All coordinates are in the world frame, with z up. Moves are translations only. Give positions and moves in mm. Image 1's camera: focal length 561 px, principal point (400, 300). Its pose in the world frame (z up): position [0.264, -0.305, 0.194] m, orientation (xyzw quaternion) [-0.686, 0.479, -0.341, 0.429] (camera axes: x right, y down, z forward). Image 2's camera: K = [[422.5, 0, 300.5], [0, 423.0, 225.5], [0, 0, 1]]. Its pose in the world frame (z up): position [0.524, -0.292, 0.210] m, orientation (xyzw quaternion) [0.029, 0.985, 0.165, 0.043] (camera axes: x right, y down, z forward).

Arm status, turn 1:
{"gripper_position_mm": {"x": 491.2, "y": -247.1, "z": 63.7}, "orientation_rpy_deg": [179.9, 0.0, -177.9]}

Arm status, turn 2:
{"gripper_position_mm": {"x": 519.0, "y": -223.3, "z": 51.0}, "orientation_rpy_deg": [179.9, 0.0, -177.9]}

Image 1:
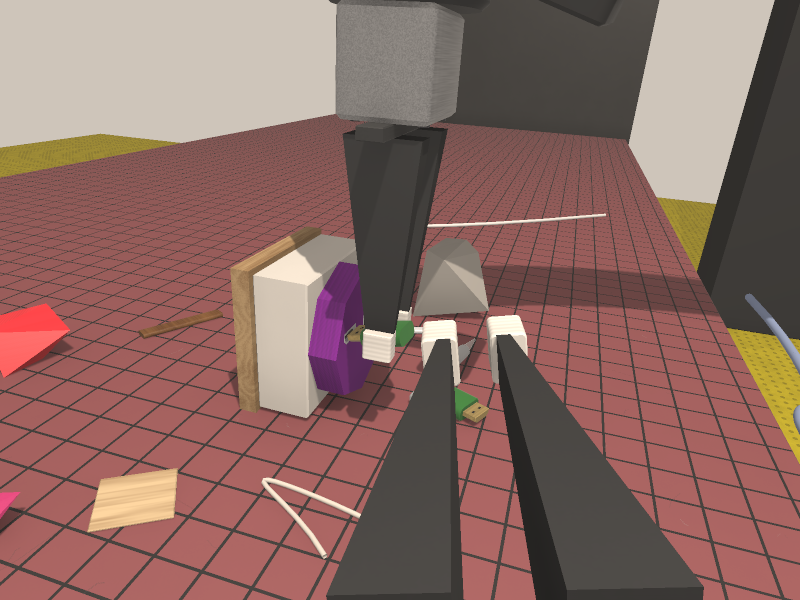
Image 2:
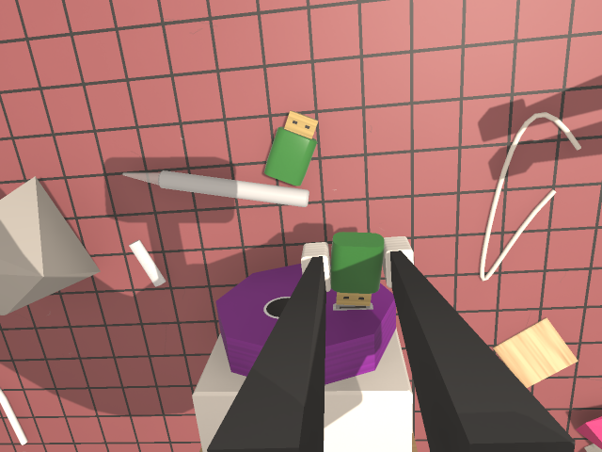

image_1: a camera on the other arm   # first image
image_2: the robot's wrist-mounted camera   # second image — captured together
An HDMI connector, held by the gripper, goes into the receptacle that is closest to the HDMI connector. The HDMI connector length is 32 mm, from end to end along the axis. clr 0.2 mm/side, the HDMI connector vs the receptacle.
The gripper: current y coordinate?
-223.3 mm
